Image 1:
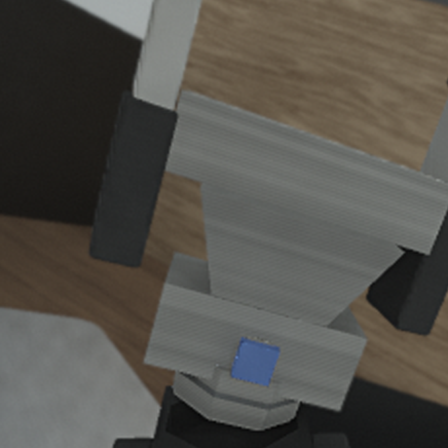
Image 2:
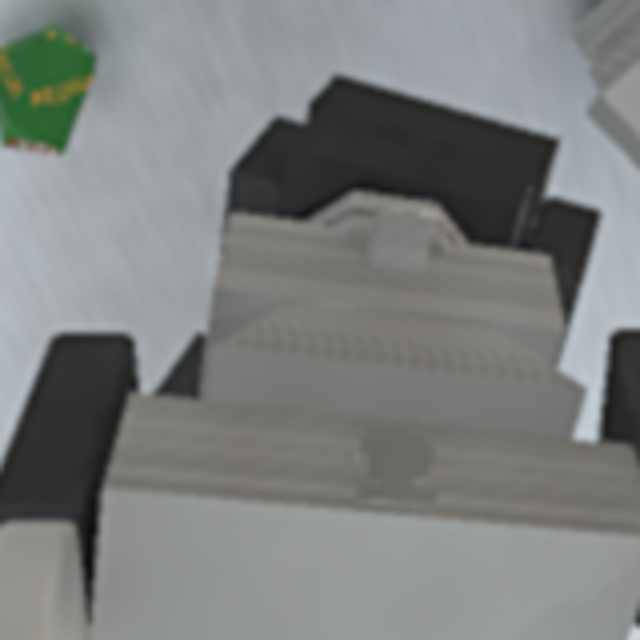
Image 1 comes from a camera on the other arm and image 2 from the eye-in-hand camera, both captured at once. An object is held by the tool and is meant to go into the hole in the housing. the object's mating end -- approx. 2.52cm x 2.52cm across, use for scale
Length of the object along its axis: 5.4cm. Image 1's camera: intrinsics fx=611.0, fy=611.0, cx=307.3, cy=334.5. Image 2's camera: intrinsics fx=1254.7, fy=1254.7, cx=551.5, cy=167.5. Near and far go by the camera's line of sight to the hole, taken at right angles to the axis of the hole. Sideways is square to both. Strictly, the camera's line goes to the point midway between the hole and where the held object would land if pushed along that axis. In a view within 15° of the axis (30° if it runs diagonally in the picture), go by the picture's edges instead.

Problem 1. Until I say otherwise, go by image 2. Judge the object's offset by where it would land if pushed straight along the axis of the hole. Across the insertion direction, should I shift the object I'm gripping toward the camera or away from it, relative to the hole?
I should shift it away from the camera.

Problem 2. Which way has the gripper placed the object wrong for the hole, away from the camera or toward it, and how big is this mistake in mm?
Toward the camera, 2.1 mm.
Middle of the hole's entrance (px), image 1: [232, 416]
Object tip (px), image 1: [232, 396]
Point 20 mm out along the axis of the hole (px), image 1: [232, 325]
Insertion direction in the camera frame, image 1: [-0.04, 0.94, 0.35]
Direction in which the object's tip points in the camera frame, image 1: [-0.32, 0.90, 0.31]
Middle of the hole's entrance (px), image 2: [383, 279]
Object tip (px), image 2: [378, 278]
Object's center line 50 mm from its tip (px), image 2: [375, 572]
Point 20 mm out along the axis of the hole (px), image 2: [335, 361]
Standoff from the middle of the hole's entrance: 3.6 mm
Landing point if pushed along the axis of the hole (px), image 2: [386, 265]
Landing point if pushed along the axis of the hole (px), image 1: [232, 411]
